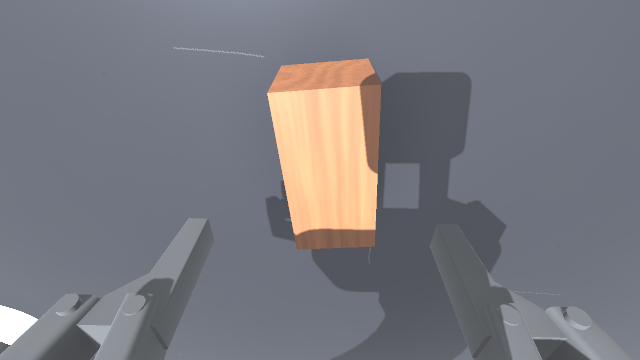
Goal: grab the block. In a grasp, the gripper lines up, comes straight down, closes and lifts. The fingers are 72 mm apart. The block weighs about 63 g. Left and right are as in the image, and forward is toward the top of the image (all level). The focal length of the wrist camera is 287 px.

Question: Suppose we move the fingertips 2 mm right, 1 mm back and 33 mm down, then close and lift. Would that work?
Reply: Yes.
